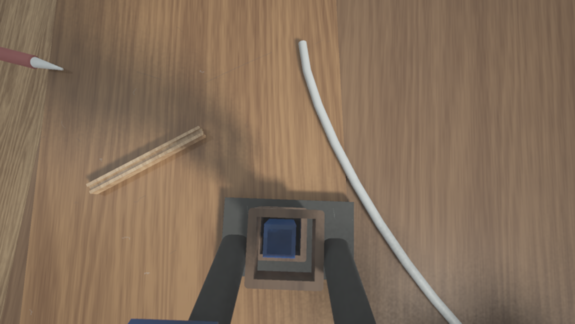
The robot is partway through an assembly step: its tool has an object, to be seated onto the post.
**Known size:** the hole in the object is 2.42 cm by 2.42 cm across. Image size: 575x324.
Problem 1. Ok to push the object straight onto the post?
Yes. It's lined up and straight, so push it straight on.
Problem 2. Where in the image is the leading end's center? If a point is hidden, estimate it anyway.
(285, 243)
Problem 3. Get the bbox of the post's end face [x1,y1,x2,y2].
[266, 228, 292, 254]
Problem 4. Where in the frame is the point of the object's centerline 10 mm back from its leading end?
(285, 246)
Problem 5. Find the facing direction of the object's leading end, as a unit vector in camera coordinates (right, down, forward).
[0.00, 0.16, 0.99]
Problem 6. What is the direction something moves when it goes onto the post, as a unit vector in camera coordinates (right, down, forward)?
[0.00, 0.15, 0.99]
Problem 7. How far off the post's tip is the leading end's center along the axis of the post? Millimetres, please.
Hard to tell when looking along the axis: probably 0 to 13 mm. A look from the side would settle it.
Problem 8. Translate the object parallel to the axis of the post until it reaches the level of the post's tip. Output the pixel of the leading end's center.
(285, 241)
